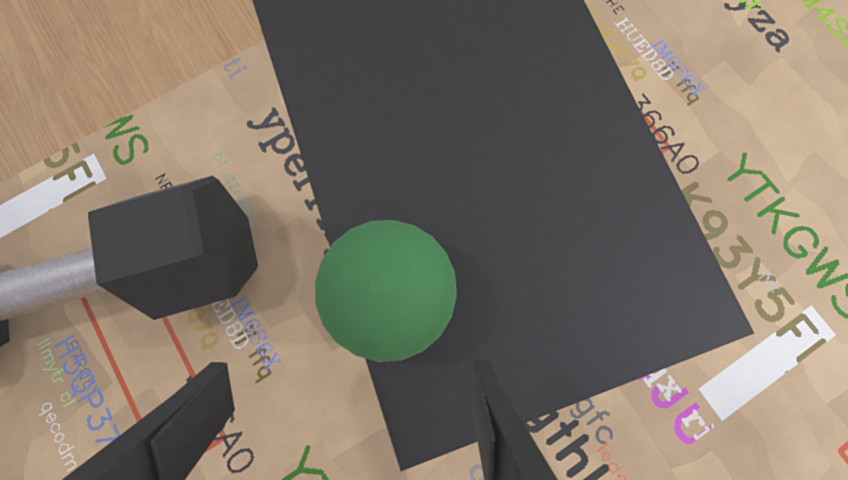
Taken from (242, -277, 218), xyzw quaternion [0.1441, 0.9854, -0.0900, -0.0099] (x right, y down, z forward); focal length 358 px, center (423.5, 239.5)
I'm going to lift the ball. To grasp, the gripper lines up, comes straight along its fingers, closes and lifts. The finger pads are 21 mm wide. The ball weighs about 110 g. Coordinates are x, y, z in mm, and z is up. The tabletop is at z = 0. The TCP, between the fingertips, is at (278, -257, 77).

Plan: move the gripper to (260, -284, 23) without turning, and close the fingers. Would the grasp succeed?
Yes.

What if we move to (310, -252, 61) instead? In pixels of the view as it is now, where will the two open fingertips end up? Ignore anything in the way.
(177, 412) and (395, 411)

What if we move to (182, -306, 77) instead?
(438, 195) and (658, 193)
